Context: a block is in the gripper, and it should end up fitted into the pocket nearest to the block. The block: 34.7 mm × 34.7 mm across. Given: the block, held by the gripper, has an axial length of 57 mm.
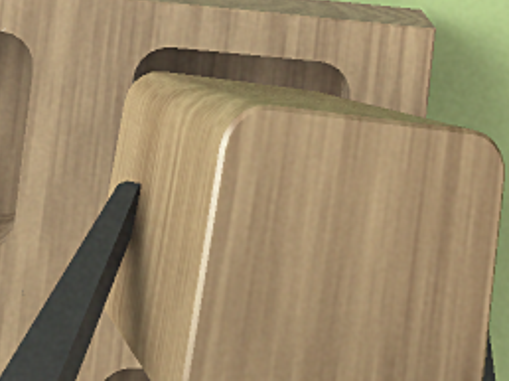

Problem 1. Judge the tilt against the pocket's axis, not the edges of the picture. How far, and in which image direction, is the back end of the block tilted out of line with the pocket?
16° to the right
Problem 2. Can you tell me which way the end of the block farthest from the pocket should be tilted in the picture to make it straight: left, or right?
Left
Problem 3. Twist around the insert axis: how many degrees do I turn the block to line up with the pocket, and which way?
4°, counterclockwise
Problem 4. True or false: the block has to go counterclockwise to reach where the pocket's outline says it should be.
True.
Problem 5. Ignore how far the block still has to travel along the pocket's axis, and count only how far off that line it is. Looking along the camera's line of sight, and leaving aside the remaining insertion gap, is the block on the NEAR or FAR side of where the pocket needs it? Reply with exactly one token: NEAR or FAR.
FAR
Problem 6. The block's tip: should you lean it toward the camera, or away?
toward
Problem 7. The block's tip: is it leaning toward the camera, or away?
away
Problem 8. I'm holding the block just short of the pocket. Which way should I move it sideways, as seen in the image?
Right.
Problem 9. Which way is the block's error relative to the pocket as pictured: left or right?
Left
